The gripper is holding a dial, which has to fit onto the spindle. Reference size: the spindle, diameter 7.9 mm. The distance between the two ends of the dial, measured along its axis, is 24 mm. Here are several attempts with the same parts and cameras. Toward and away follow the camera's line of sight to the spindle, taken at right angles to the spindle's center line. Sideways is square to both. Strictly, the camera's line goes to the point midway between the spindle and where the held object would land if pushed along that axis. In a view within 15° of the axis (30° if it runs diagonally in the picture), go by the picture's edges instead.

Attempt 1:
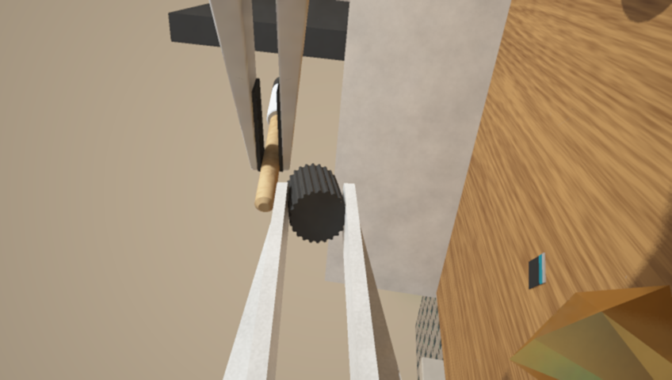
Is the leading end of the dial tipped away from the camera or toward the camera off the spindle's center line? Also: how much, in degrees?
away, 14°
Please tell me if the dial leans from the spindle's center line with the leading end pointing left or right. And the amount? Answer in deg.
left, 4°
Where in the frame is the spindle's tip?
(264, 207)

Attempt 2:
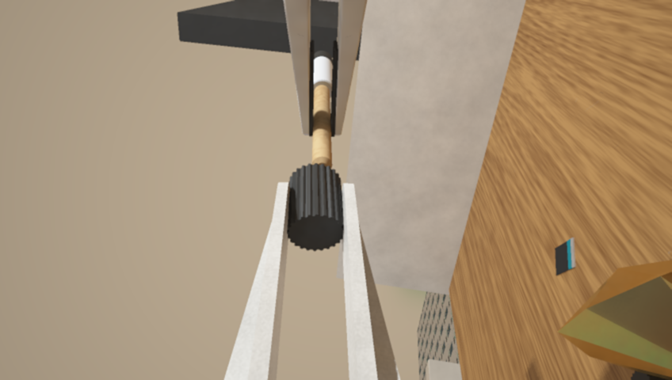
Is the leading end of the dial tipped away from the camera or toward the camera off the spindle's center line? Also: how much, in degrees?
toward, 8°
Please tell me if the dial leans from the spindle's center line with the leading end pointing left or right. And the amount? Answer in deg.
left, 1°
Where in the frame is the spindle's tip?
(322, 167)

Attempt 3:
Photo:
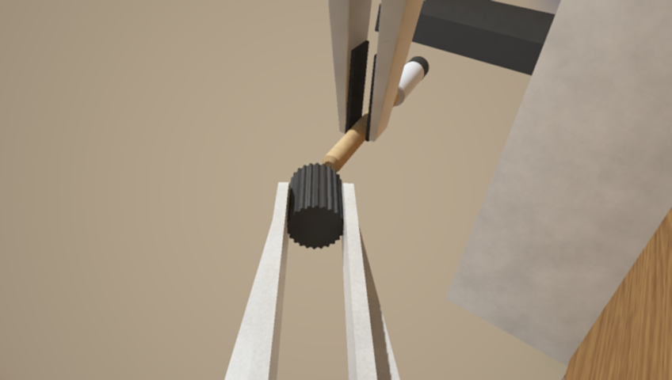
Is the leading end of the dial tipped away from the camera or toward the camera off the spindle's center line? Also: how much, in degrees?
away, 16°
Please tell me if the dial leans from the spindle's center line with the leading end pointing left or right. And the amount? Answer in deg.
left, 23°
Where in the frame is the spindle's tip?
(329, 166)

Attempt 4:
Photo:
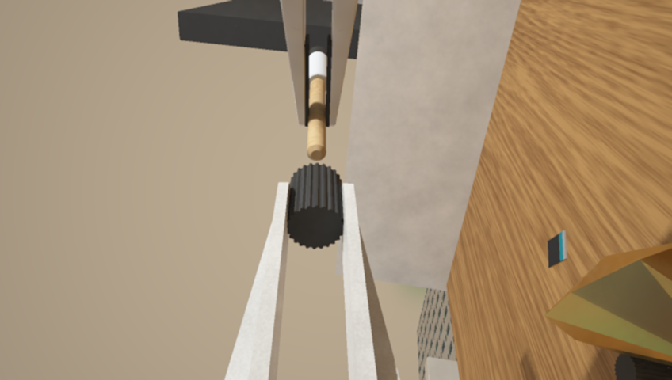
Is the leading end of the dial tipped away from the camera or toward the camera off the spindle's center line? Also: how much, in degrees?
0°
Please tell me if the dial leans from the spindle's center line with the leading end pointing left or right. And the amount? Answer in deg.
0°
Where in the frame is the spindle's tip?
(316, 155)

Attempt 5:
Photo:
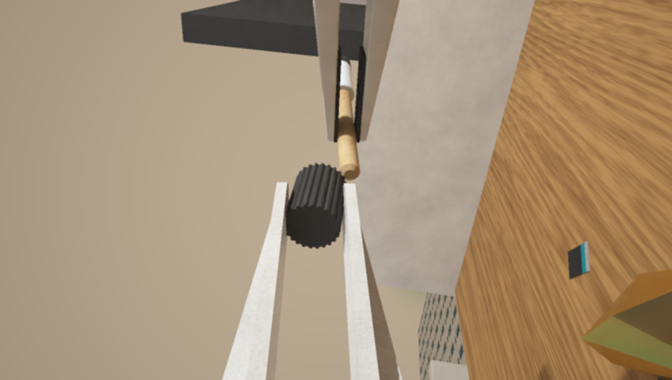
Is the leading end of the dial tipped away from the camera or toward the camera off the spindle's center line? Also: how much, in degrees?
away, 1°
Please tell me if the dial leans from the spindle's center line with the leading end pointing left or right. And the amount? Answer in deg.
right, 8°
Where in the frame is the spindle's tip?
(350, 174)

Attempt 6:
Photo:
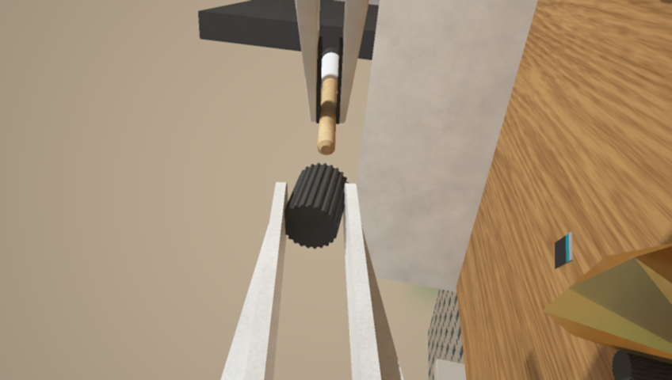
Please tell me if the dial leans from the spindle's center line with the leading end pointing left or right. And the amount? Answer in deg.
right, 9°
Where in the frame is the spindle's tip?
(326, 149)
